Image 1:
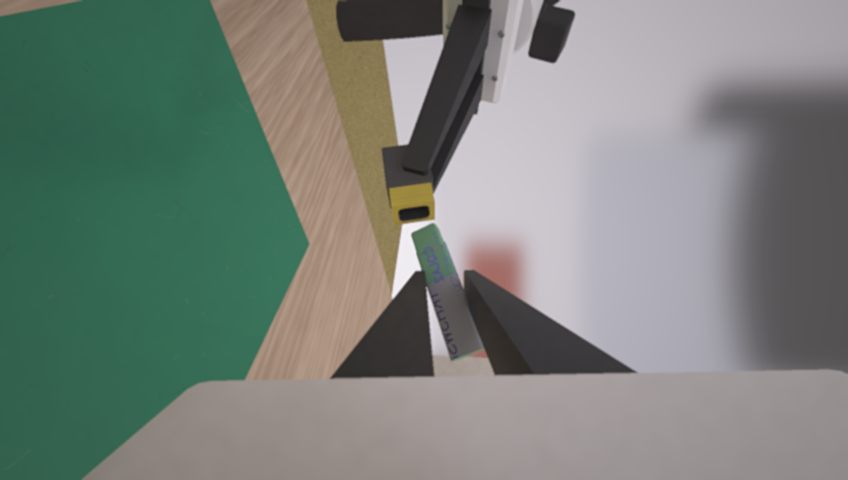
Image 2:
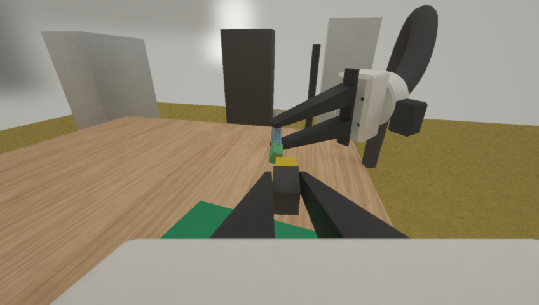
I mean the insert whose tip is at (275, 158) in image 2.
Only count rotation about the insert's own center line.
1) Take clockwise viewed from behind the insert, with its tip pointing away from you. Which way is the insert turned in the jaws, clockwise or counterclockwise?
counterclockwise
